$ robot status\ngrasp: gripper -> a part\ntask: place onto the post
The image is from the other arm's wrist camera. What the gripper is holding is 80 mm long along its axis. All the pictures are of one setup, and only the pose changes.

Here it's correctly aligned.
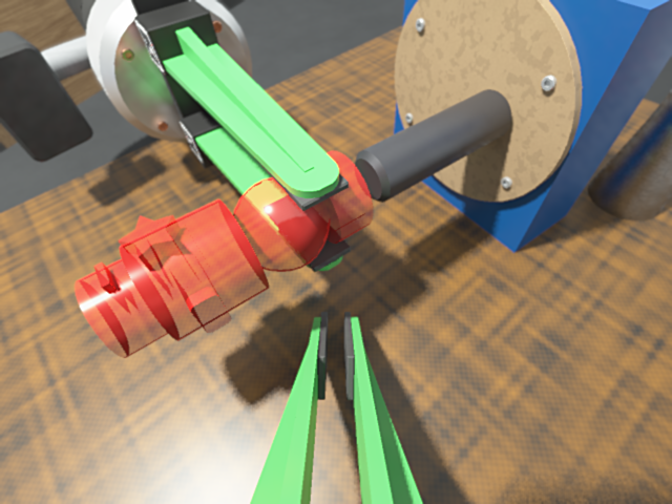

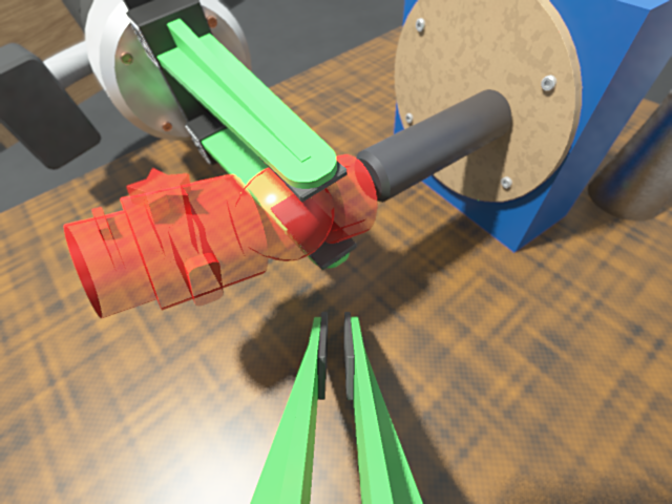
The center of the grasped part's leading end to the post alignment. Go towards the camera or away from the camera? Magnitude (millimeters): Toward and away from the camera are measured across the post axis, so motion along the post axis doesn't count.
Towards, 3 mm
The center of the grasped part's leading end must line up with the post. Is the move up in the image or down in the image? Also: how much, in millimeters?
Up, 2 mm
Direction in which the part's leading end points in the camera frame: [0.83, -0.31, 0.47]

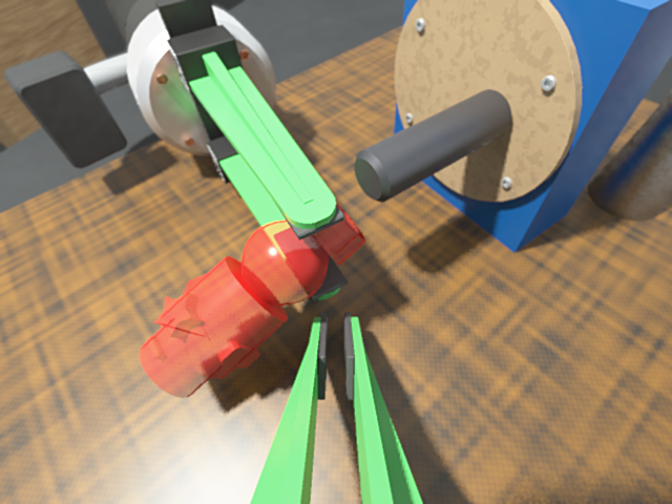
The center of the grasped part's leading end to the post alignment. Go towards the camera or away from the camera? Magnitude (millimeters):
Towards, 6 mm
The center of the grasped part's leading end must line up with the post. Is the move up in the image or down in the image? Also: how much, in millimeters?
Up, 5 mm
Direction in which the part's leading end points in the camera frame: [0.74, -0.68, 0.01]

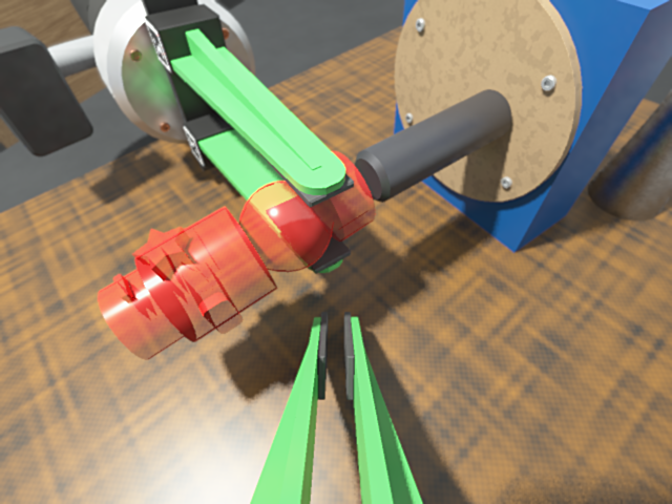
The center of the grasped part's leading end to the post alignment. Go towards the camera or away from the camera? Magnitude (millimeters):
Towards, 2 mm
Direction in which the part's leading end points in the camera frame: [0.81, -0.53, 0.24]

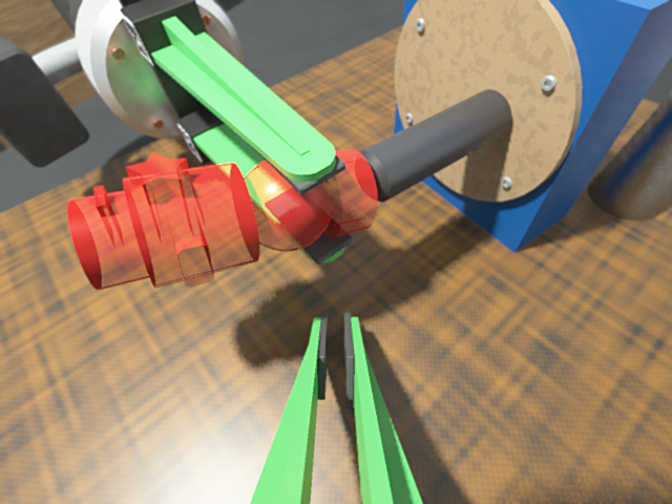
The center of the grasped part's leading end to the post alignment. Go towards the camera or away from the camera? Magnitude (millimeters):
Towards, 2 mm
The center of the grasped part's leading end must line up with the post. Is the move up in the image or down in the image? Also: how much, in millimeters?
Up, 1 mm
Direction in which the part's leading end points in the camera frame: [0.89, -0.24, 0.38]

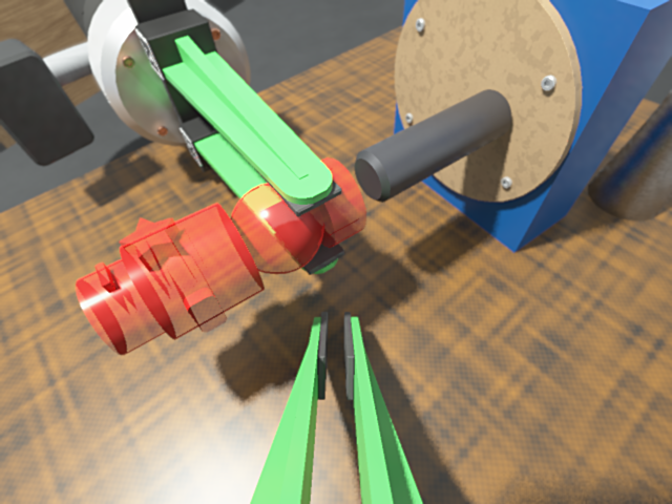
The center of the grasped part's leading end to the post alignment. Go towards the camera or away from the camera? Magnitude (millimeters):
Towards, 4 mm
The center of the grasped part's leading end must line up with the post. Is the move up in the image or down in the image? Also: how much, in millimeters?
Up, 1 mm
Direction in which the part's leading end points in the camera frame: [0.82, -0.47, 0.32]

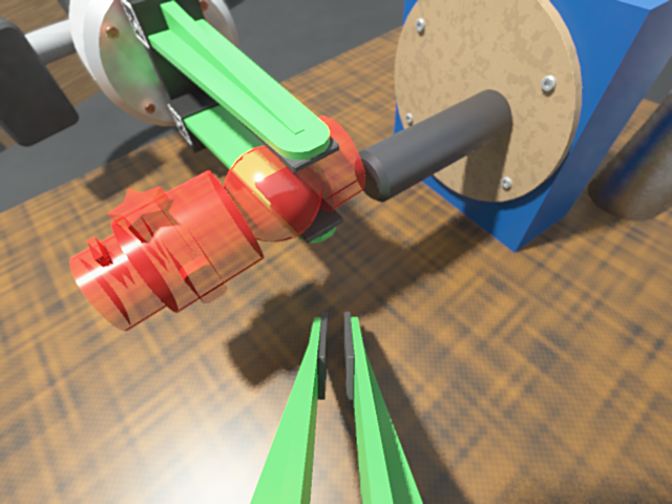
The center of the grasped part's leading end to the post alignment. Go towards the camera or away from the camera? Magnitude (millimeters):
Away, 1 mm
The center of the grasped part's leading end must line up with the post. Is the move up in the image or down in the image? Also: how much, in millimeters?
Down, 11 mm
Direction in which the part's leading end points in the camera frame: [0.80, -0.53, 0.27]

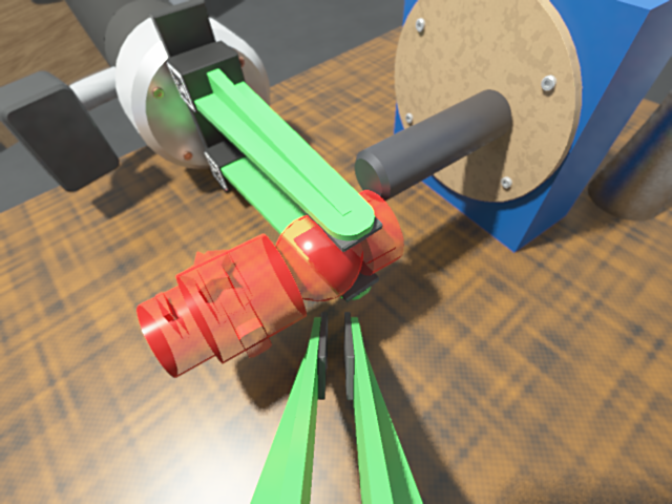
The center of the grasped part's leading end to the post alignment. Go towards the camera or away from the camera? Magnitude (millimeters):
Towards, 6 mm
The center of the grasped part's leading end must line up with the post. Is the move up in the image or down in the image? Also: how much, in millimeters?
Up, 16 mm
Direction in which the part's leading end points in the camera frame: [0.84, -0.44, 0.30]
